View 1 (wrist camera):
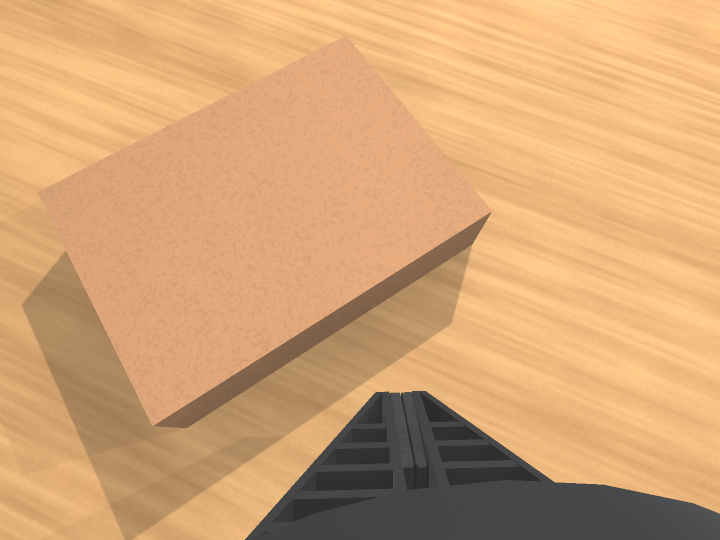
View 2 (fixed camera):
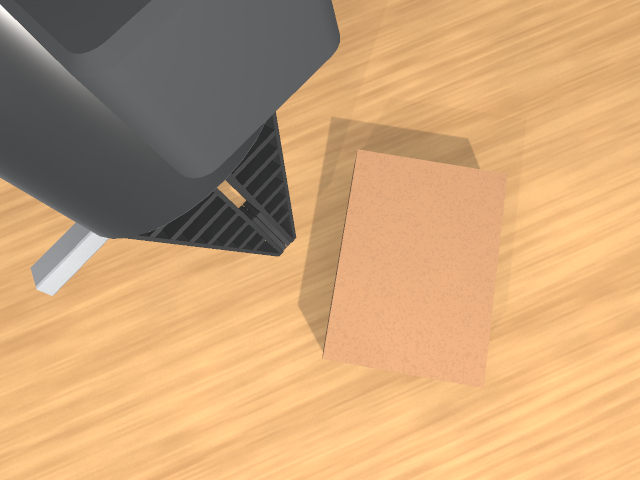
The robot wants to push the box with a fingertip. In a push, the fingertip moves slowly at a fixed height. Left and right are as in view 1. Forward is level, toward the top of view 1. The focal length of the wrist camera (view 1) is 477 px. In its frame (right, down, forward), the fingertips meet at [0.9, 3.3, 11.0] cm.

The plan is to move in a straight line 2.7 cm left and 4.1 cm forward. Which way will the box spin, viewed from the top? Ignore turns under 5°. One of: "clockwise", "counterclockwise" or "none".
none
